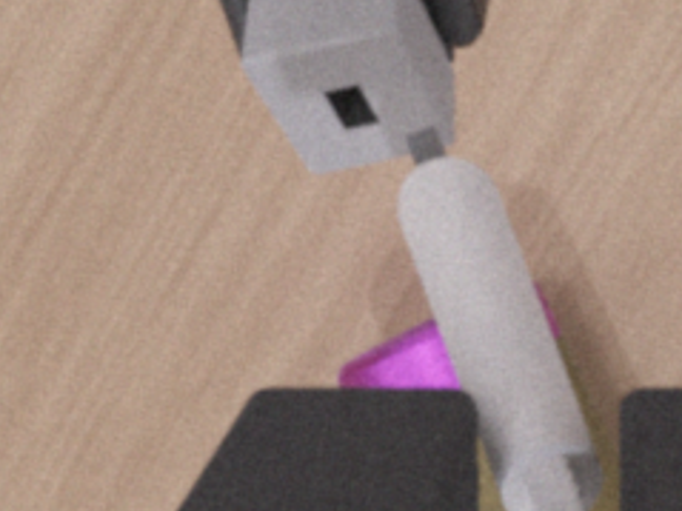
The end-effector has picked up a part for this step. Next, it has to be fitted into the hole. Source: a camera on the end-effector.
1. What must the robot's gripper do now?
Tilt the part's back end 15° left and 7° farther from the camera, pivoting on its tip. Twist it 3° counterclockwise, as seen from its back end. Move the part 6 mm left and 3 mm farther from the camera. Then push it straight in.

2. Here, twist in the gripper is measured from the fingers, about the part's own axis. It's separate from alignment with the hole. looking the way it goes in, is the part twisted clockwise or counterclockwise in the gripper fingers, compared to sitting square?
counterclockwise

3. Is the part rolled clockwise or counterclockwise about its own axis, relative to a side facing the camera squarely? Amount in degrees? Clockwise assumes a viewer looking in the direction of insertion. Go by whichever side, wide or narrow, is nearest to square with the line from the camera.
Counterclockwise, 2°
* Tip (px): (427, 147)
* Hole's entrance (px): (351, 107)
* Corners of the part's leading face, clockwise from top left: (404, 135), (434, 123), (449, 159), (420, 170)
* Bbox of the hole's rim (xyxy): [323, 85, 379, 129]
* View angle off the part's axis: 45°
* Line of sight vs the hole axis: 48°
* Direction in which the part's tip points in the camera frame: [-0.33, -0.69, 0.65]
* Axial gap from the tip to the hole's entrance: 6 mm
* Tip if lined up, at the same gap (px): (348, 167)
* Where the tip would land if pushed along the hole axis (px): (428, 87)
